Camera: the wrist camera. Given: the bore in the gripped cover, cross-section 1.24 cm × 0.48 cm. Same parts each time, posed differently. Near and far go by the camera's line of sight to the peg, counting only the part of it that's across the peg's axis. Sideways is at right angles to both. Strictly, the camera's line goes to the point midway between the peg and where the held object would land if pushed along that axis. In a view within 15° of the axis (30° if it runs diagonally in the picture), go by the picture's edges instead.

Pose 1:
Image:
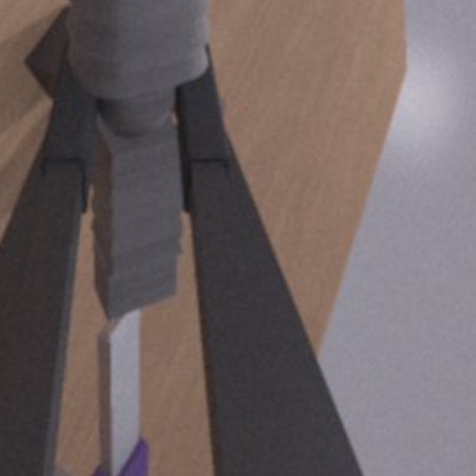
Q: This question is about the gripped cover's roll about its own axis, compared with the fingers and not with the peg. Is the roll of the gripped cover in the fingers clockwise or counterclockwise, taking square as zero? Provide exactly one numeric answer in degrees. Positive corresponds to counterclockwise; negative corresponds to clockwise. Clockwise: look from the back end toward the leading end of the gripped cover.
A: 22
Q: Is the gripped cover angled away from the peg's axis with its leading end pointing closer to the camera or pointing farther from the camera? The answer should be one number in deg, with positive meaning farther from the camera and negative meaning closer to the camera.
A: 0
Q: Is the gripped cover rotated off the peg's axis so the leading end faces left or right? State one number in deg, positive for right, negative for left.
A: 0

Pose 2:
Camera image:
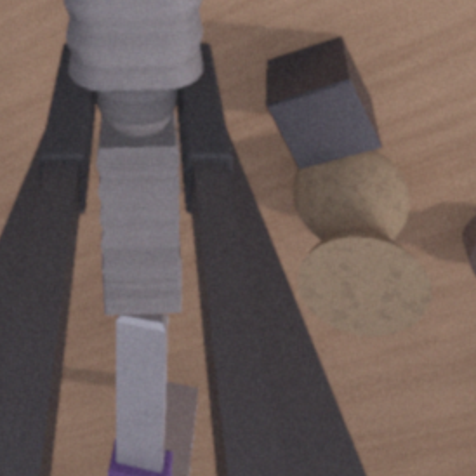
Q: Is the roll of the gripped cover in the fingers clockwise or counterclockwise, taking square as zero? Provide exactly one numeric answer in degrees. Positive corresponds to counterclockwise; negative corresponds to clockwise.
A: 0
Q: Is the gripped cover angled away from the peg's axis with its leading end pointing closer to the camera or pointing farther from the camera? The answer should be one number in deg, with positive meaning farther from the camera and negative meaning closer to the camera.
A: -1
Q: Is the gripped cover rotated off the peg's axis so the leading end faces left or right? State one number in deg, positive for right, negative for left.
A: 2

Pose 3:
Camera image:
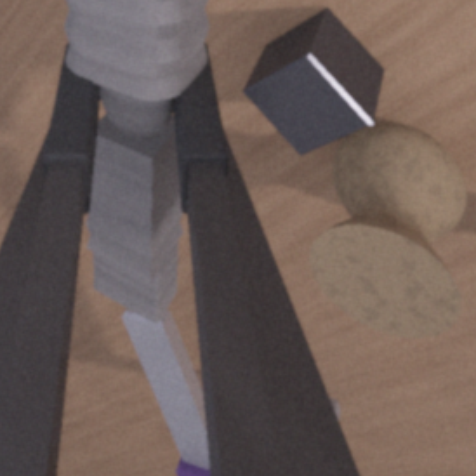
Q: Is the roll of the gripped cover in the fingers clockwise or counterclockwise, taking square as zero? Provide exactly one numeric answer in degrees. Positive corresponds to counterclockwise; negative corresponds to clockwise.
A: -31
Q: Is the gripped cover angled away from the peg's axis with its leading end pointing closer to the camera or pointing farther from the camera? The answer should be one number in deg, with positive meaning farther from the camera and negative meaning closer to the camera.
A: 10
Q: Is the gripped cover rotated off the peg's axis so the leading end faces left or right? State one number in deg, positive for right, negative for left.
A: -16
